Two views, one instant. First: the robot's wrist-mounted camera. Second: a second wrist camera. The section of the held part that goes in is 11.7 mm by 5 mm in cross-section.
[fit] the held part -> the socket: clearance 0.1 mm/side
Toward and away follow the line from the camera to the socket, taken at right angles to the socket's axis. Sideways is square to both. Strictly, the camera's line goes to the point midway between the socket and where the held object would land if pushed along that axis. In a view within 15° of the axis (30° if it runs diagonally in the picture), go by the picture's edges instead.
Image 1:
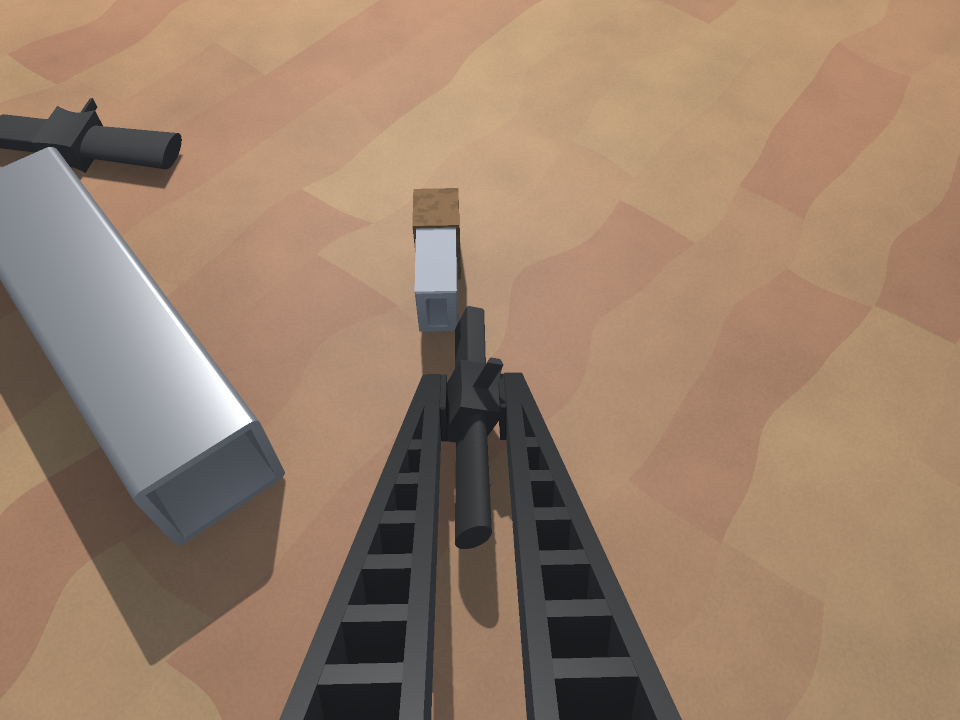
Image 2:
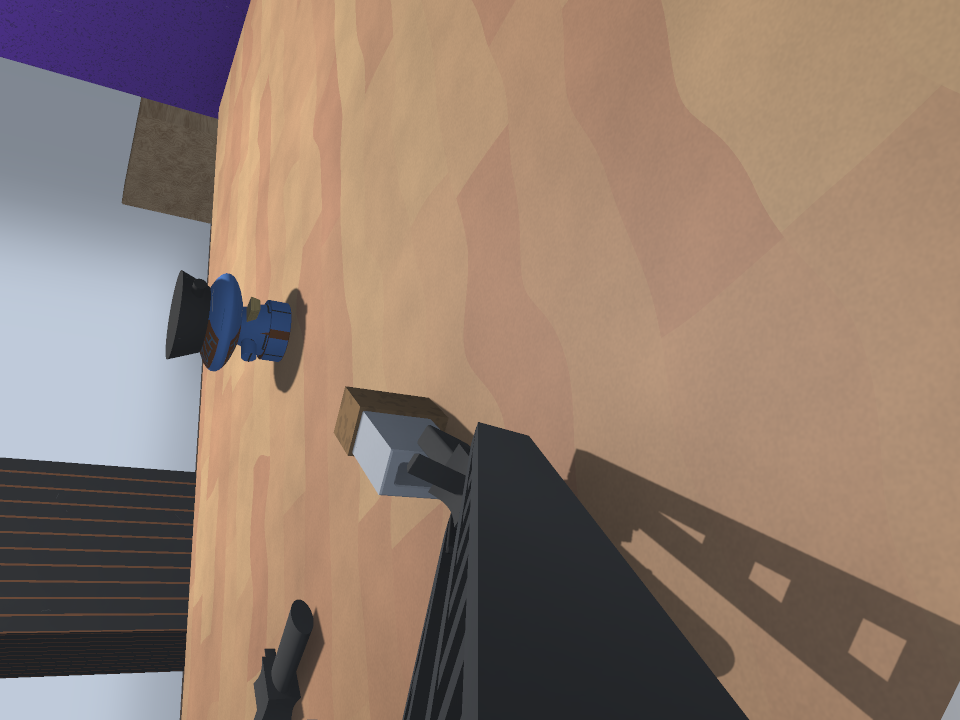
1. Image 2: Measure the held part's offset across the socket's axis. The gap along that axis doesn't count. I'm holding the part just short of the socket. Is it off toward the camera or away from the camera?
It's off toward the camera.
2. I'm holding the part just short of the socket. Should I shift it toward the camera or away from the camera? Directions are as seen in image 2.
I should shift it away from the camera.
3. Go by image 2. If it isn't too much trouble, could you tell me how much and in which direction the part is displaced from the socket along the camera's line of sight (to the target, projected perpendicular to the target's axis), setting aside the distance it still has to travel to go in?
3.9 mm toward the camera
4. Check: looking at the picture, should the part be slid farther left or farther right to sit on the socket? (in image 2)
Farther left
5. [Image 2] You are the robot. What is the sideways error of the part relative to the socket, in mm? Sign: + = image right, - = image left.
+7.8 mm
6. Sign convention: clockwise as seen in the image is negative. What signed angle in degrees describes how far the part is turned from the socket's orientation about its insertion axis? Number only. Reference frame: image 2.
-18
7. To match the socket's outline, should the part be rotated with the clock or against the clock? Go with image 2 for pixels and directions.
against
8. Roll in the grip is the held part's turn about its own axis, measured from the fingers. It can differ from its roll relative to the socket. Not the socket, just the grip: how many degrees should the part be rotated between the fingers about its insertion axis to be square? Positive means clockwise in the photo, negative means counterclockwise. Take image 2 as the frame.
-18°
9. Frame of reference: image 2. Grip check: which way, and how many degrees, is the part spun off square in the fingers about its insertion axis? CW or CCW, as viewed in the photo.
CW 18°
